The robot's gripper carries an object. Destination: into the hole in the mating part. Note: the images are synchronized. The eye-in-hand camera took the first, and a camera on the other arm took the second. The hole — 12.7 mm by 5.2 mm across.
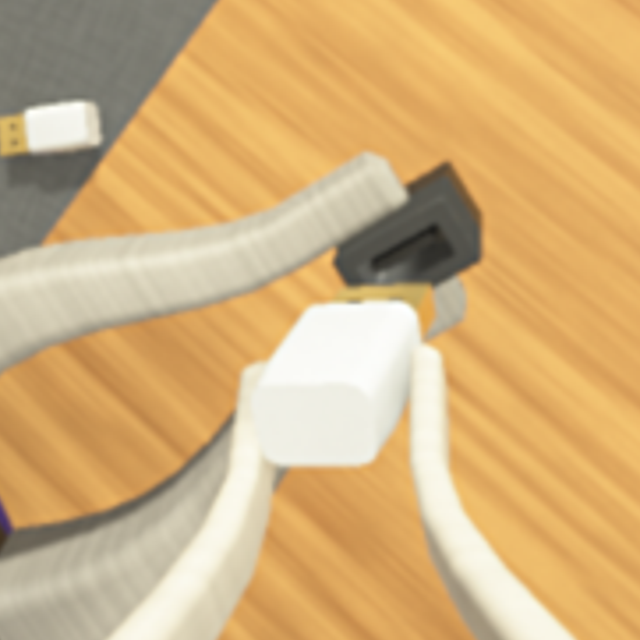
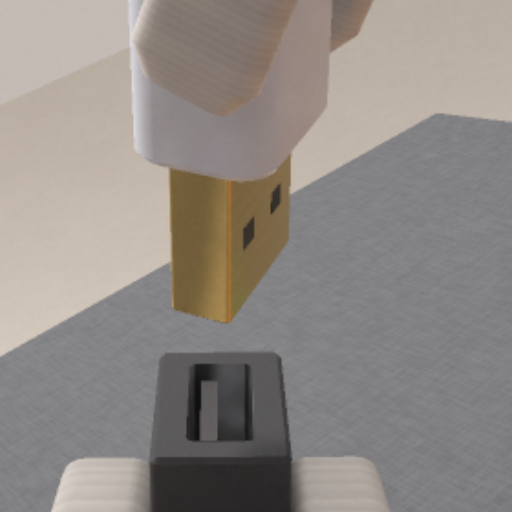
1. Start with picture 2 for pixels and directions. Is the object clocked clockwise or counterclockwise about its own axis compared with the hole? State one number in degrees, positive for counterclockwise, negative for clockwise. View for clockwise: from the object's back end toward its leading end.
-23

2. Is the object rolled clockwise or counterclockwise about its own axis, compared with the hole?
clockwise

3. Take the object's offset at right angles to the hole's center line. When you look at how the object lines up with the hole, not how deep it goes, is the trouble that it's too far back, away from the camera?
No

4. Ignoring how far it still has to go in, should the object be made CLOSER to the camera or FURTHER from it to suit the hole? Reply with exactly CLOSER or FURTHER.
FURTHER

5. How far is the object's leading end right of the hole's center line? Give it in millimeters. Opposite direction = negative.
1

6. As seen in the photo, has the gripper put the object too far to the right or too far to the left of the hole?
It has put it too far to the right.

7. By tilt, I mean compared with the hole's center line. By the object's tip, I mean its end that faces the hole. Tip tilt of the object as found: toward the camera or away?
As found, the tip is tilted 11° away from the camera.

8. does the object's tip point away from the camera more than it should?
yes
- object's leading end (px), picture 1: (387, 301)
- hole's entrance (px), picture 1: (405, 261)
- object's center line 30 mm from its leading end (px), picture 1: (320, 411)
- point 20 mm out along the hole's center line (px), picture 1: (395, 306)
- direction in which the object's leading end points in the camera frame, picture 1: [0.31, -0.33, 0.89]
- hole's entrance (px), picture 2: (220, 400)
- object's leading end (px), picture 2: (232, 275)
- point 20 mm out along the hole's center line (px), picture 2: (219, 157)
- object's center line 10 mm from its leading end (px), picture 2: (233, 156)
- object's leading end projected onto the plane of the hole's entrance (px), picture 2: (232, 415)
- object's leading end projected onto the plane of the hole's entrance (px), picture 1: (394, 275)

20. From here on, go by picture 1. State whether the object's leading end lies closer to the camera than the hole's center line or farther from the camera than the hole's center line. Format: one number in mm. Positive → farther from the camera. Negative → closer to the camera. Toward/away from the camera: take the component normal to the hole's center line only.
2

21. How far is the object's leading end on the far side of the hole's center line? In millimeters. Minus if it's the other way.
2
